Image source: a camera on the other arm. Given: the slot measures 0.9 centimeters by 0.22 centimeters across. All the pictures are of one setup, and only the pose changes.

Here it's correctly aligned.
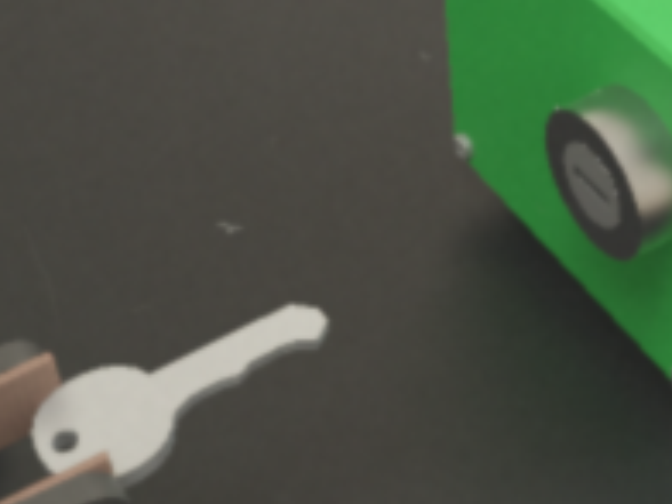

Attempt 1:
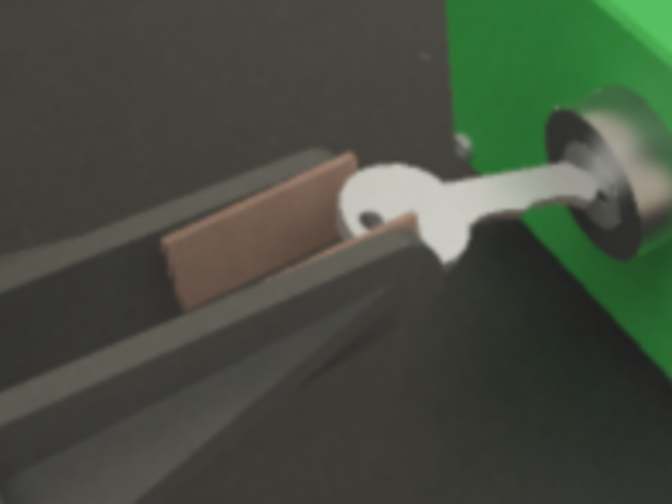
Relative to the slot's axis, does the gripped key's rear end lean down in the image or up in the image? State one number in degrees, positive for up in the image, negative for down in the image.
13

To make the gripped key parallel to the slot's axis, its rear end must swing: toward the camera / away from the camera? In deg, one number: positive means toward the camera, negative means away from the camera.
-13

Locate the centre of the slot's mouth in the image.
(591,185)

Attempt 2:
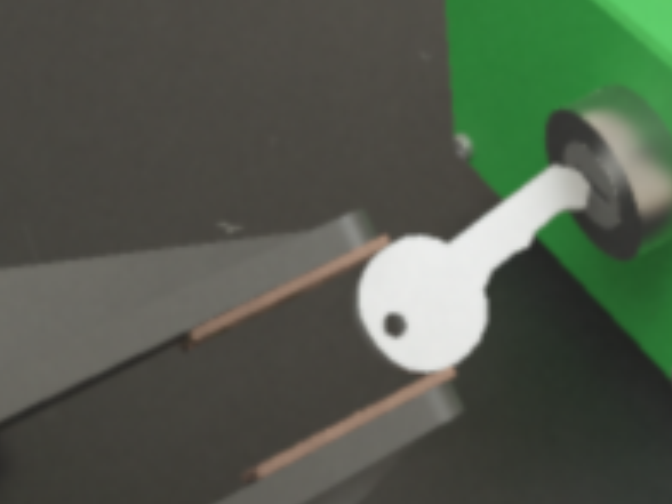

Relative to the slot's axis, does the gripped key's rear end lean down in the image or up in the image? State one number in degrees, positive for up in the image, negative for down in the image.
-10

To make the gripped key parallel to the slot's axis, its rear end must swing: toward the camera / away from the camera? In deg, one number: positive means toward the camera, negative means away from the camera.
-8

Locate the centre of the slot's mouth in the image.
(591,185)

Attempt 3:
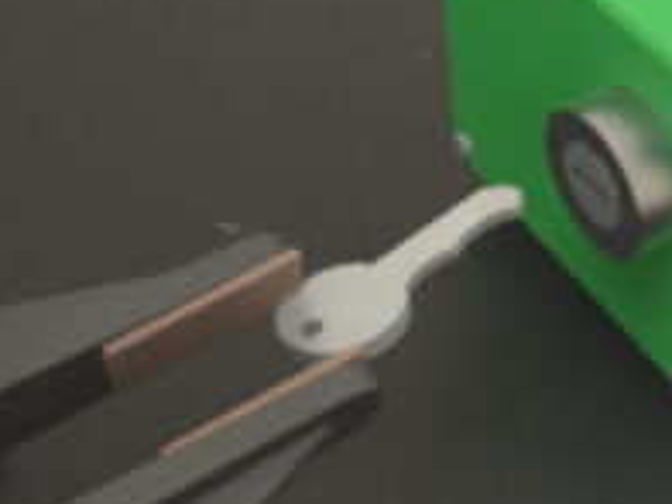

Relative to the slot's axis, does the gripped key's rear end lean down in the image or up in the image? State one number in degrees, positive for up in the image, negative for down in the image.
-8

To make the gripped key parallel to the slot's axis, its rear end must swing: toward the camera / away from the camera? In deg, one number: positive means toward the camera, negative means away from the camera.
-6

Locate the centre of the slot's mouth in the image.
(591,185)

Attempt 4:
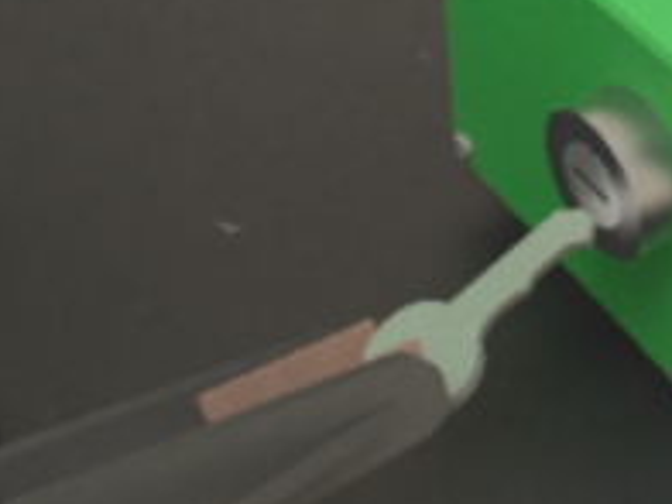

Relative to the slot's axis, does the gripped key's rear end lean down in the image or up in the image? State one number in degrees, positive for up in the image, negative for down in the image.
-14

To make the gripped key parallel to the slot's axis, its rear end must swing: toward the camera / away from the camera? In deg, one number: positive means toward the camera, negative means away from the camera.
17

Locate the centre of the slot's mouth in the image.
(591,185)
